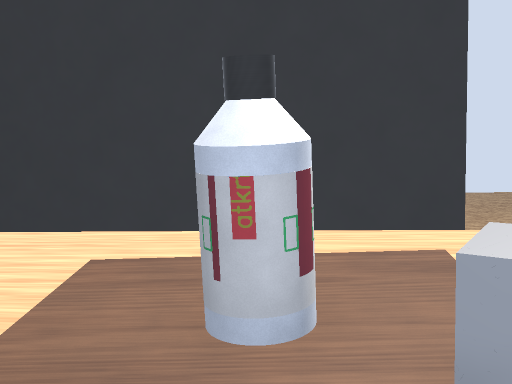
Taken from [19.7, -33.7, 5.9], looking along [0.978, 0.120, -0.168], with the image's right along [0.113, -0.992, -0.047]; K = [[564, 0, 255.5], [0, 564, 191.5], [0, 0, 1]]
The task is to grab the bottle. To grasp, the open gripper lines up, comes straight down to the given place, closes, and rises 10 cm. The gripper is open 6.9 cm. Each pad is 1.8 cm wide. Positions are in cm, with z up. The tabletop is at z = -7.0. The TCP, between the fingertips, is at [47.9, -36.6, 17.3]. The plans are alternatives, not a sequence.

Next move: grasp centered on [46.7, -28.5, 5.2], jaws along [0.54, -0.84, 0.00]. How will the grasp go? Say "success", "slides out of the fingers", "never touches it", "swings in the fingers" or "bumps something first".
bumps something first

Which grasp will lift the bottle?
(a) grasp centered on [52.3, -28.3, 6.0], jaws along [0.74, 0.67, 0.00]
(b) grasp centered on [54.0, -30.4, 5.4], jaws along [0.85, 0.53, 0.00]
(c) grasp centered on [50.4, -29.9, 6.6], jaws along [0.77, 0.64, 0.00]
(c)

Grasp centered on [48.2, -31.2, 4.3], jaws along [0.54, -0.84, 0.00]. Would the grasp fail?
Yes

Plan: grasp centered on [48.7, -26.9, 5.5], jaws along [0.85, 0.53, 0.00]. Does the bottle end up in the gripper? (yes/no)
no

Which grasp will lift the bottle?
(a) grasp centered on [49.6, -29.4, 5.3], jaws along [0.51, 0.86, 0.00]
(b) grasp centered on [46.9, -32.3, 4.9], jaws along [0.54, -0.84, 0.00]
(a)

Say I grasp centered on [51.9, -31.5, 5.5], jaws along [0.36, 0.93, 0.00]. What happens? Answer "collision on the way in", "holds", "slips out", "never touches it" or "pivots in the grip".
slips out

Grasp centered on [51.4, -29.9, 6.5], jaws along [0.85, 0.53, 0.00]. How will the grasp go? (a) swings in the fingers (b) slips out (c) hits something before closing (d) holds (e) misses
d

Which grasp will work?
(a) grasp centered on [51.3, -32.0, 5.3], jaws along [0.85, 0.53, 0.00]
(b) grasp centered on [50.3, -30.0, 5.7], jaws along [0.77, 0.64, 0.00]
(b)
